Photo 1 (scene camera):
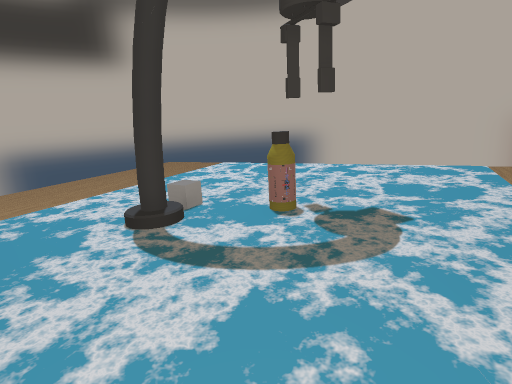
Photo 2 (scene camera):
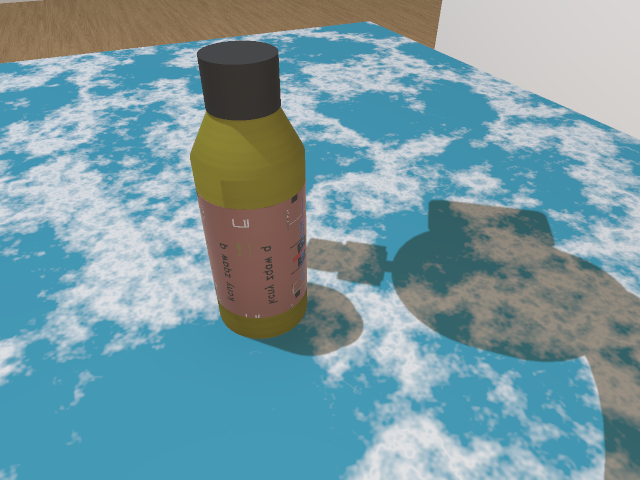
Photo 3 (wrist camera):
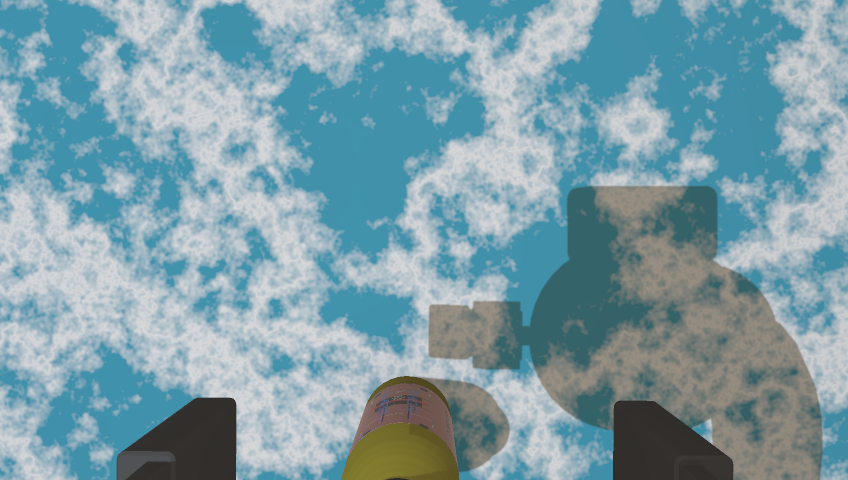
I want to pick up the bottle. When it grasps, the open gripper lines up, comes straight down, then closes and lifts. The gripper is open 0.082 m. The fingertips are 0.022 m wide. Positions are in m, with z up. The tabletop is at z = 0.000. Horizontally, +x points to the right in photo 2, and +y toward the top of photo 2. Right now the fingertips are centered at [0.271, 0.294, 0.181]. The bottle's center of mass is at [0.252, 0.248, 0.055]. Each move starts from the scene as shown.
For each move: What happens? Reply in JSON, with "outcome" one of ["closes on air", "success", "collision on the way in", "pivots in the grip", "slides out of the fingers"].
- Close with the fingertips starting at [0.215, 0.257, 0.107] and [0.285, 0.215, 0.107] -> {"outcome": "success"}
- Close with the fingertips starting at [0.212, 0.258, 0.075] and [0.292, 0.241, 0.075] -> {"outcome": "success"}
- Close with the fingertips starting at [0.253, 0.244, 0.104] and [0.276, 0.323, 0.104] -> {"outcome": "collision on the way in"}
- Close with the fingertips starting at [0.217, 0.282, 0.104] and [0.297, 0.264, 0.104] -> {"outcome": "slides out of the fingers"}
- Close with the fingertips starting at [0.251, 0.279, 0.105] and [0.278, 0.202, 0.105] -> {"outcome": "success"}
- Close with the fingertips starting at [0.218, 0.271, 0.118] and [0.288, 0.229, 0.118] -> {"outcome": "success"}
